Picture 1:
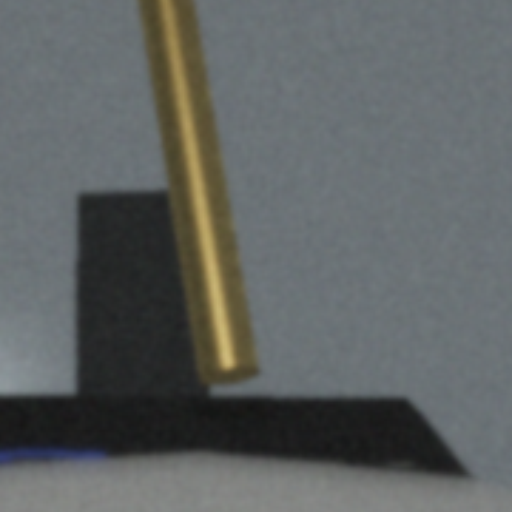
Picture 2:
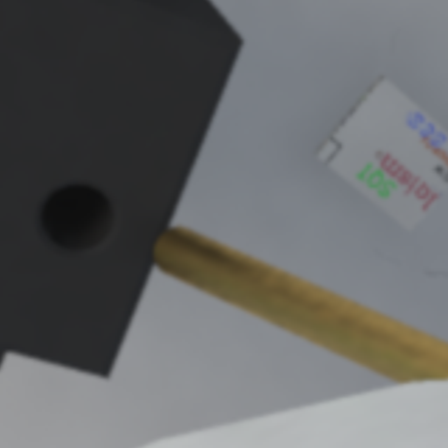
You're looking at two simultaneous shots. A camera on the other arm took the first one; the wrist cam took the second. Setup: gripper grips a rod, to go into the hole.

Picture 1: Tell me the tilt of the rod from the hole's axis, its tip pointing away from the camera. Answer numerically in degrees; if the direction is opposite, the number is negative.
-26

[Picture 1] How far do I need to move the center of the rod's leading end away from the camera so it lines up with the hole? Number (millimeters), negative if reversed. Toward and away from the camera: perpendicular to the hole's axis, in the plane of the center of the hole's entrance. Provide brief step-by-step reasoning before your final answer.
Picture 1: tip at (230, 376), hole at (237, 411)
Picture 2: tip at (175, 250), hole at (78, 219)
Let g be the gap along the axis, d the offset away from picture 1's camera, and s the offset to the right in picture 1
s ≈ -0.5 mm
In picture 1 it looks 2.5 mm out along the axis: 0.99 g + 0.17 d = 2.5
In picture 2 it looks 6.7 mm across the axis (right is positive): 0.77 d - 0.64 s = 6.7
Solving: g = 1.1 mm, d = 8.3 mm
Answer: -8.3

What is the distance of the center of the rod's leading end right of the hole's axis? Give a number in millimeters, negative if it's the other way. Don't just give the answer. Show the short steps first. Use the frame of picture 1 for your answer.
Tip at (230, 376), hole at (237, 411)
Gap along the axis ≈ 1.2 mm
Pushed straight in, it lands at (230, 392)
Its miss has a component of 7.6 px left
Scale that way ≈ 14.09 px/mm
Offset = 7.6 / 14.09 = 0.5 mm
Answer: -0.5

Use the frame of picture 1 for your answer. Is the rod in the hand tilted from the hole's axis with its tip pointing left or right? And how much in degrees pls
Right, 10°

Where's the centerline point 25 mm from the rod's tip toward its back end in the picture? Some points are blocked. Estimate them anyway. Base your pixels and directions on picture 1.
(177, 67)

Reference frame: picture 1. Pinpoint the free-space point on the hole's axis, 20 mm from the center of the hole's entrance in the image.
(241, 114)

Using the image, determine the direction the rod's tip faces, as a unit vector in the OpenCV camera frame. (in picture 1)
[0.16, 0.96, -0.25]

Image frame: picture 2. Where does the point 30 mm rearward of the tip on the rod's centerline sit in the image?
(414, 358)

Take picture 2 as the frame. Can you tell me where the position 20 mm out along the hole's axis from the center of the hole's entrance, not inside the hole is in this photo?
(109, 303)

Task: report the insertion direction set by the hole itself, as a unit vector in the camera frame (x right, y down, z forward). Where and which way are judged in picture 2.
[-0.40, -0.38, 0.83]

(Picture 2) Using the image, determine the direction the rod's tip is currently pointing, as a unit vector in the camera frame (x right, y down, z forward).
[-0.77, -0.31, 0.55]

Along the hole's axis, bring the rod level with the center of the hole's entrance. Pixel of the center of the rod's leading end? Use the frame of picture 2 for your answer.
(173, 246)

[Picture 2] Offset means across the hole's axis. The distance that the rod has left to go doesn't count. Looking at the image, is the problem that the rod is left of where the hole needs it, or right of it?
It's right of it.
